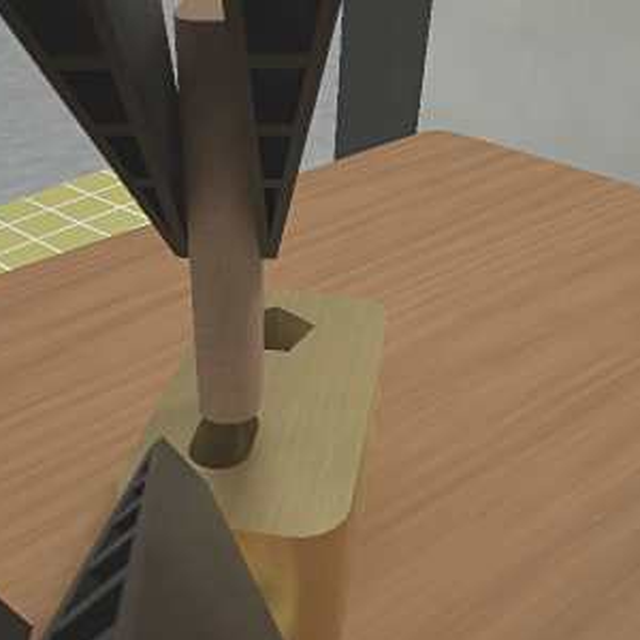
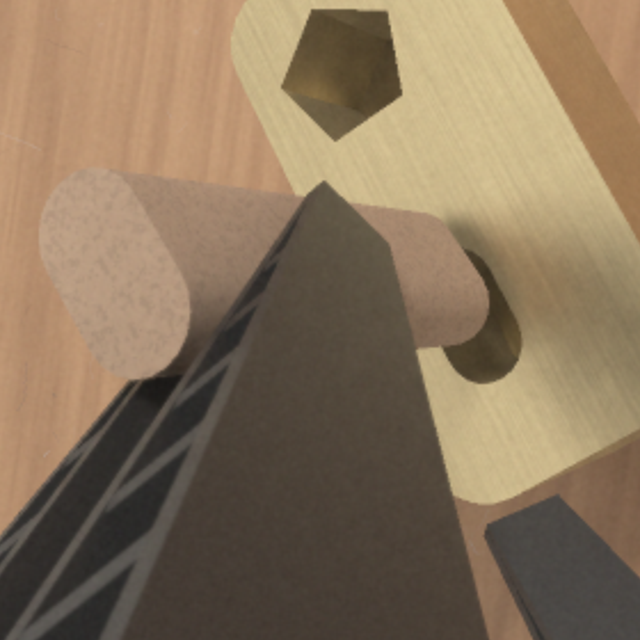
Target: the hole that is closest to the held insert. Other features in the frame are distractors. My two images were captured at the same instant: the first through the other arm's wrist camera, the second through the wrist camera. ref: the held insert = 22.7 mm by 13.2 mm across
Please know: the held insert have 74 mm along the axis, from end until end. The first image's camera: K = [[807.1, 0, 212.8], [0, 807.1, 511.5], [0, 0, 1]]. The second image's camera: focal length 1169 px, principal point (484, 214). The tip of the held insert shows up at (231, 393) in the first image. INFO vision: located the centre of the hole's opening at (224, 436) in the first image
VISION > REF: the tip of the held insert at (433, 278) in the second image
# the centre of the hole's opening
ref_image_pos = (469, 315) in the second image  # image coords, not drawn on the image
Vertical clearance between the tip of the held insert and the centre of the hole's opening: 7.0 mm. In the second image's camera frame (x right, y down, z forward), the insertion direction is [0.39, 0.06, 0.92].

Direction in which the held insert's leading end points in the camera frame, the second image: [0.39, 0.06, 0.92]
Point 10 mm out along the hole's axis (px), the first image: (222, 399)
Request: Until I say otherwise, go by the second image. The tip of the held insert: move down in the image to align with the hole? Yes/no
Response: Yes
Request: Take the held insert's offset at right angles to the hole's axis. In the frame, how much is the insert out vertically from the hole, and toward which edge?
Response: 6 mm, toward the top edge
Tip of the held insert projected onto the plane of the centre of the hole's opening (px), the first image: (232, 419)
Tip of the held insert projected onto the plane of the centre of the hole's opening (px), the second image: (452, 278)
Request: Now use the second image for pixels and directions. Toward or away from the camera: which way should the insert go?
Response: Toward the camera
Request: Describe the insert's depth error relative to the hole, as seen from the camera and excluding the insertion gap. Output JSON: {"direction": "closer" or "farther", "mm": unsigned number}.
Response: {"direction": "farther", "mm": 3}
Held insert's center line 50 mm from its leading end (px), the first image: (224, 160)
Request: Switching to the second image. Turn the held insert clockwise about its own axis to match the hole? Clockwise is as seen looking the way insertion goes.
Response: Yes
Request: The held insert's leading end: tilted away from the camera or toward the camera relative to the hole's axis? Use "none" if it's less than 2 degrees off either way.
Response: none
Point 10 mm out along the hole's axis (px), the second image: (443, 316)
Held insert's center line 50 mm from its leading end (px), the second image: (251, 274)
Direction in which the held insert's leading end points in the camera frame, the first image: [0.04, 0.74, 0.67]
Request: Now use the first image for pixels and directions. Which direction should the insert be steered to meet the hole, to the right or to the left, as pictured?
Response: It should be steered to the left.
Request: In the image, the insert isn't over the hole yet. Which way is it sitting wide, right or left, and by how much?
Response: Right, 2 mm
